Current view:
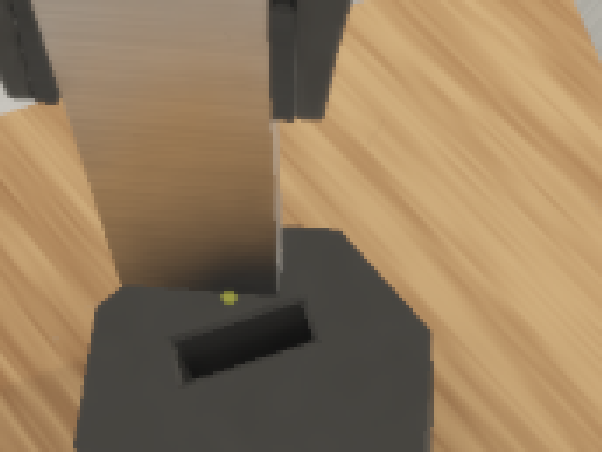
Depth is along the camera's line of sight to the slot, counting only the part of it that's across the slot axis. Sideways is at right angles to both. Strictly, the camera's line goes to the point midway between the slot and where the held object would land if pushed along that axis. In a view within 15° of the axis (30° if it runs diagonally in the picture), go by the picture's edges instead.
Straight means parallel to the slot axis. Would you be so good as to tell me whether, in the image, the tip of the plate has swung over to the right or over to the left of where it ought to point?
It has swung 5° over to the left.
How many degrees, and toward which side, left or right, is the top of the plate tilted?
5 degrees, right
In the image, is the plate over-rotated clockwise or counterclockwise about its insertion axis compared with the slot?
clockwise
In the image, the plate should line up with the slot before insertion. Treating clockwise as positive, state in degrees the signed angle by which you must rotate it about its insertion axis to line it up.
-21°
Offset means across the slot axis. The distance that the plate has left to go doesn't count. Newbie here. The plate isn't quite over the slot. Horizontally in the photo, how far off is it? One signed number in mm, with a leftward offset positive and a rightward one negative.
+0.9 mm
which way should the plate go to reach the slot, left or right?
right
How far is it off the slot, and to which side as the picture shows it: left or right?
0.9 mm to the left
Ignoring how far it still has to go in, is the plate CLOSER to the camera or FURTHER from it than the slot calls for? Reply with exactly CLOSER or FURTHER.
CLOSER
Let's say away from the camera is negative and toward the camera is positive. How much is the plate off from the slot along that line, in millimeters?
+1.2 mm
